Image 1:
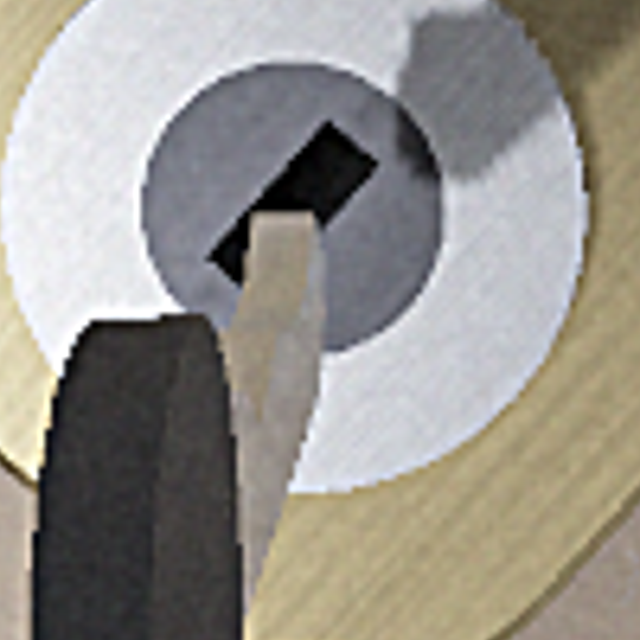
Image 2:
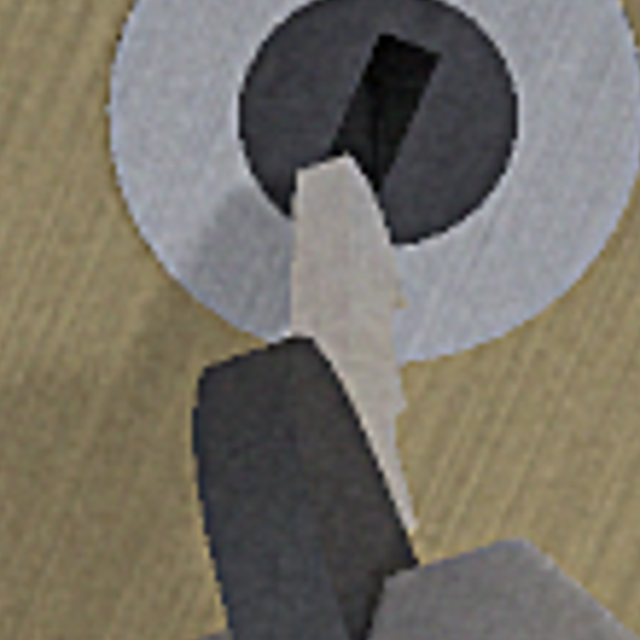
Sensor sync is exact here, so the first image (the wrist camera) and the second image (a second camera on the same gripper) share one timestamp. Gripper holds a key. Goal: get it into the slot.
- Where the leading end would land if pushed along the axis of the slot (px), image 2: [358, 121]
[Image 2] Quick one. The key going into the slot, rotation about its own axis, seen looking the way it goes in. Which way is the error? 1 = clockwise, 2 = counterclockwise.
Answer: 2
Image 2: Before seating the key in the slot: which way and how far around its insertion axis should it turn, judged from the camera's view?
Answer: clockwise 42.4°
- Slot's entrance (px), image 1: [293, 210]
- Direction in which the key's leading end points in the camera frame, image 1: [0.05, -0.16, 0.99]
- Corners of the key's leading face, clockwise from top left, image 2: [317, 204], [369, 185], [387, 230], [335, 249]
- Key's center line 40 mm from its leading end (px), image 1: [162, 625]
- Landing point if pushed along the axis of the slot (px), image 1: [315, 213]
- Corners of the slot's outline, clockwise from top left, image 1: [327, 118], [381, 164], [259, 302], [204, 256]
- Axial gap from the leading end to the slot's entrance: 12.7 mm
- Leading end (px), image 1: [294, 285]
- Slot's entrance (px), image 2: [378, 117]
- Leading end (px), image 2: [352, 217]
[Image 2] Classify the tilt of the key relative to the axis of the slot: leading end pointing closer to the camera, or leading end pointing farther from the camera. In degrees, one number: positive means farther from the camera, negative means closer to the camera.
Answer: 1.9
